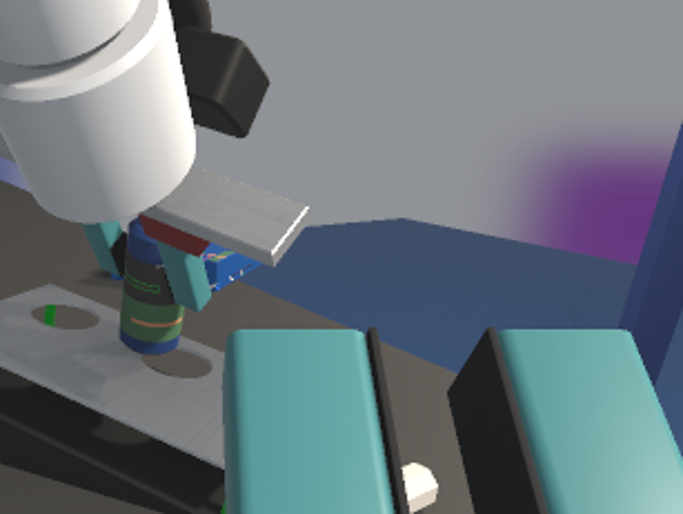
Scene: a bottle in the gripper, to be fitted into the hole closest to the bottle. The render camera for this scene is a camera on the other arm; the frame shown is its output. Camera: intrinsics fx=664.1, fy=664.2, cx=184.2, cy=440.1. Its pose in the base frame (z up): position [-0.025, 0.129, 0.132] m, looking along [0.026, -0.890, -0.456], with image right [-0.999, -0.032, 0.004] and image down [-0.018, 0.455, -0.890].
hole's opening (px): x=176, y=360
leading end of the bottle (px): x=148, y=340
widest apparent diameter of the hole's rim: 73 px
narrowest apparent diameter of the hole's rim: 32 px
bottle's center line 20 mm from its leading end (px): x=153, y=299
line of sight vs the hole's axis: 64.6°
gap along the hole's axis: 4 mm
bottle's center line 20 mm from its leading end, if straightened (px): x=156, y=296
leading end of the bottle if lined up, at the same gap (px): x=178, y=352
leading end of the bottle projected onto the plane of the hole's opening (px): x=147, y=348

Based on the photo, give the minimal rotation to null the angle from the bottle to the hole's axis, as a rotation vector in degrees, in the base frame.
[8, -2, 2]

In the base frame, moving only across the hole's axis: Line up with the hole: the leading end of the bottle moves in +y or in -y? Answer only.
+y

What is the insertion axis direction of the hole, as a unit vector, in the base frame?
[0.18, -0.09, -0.98]

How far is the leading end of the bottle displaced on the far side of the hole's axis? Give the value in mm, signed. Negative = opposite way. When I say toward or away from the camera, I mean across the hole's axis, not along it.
6

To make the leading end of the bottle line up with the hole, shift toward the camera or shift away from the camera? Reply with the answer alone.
toward

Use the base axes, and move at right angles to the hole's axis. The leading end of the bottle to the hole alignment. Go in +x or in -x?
-x

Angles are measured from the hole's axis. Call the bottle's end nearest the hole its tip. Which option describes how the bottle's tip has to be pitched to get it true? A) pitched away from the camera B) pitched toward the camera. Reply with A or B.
B
